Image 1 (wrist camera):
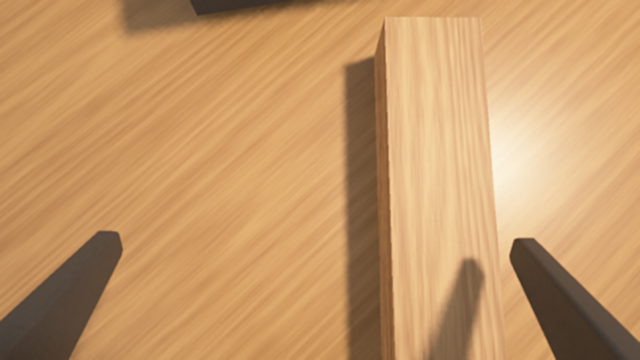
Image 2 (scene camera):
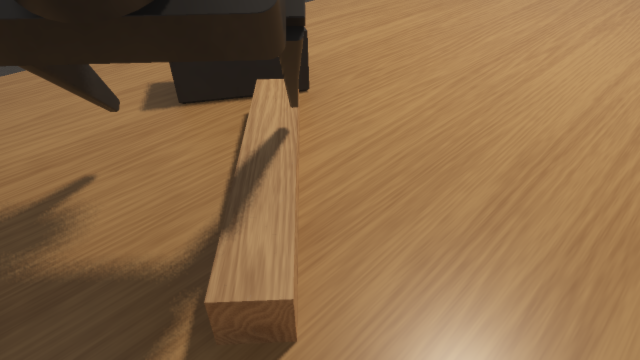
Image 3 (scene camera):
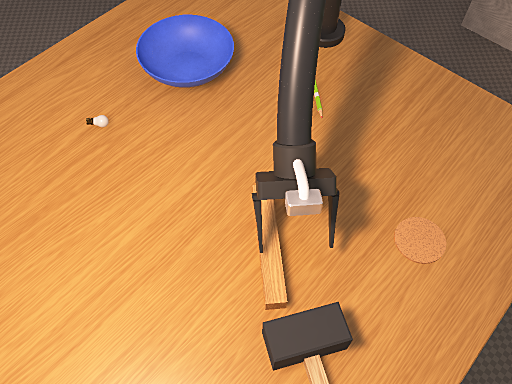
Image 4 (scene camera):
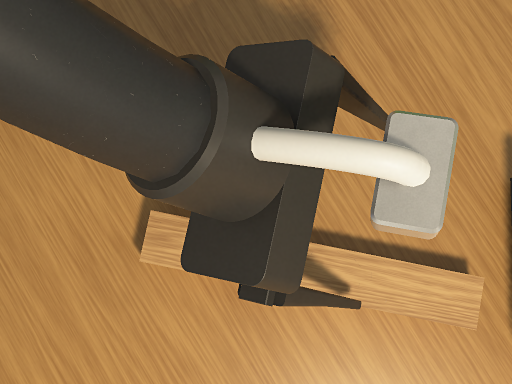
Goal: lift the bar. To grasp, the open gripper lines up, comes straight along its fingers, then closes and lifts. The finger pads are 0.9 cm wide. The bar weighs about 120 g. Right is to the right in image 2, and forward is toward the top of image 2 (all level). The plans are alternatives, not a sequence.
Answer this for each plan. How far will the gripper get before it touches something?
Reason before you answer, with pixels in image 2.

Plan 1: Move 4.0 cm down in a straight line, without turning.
Path of the gripper's tip: [205, 103] to [216, 158]
Height above the table: 4.4 cm to 0.4 cm
After 1.5 cm, a finger hits the bar at [296, 127].
Answer: About 1.5 cm

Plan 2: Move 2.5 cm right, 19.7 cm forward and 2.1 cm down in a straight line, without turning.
Path of the gripper's tip: [205, 103] to [276, 39]
Height above the table: 4.4 cm to 2.2 cm
After 9.3 cm, a finger hits the mallet at [176, 62].
Answer: About 9.3 cm

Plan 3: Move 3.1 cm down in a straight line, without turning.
Path of the gripper's tip: [205, 103] to [213, 146]
Height above the table: 4.4 cm to 1.3 cm
After 1.5 cm, a finger hits the bar at [296, 127].
Answer: About 1.5 cm
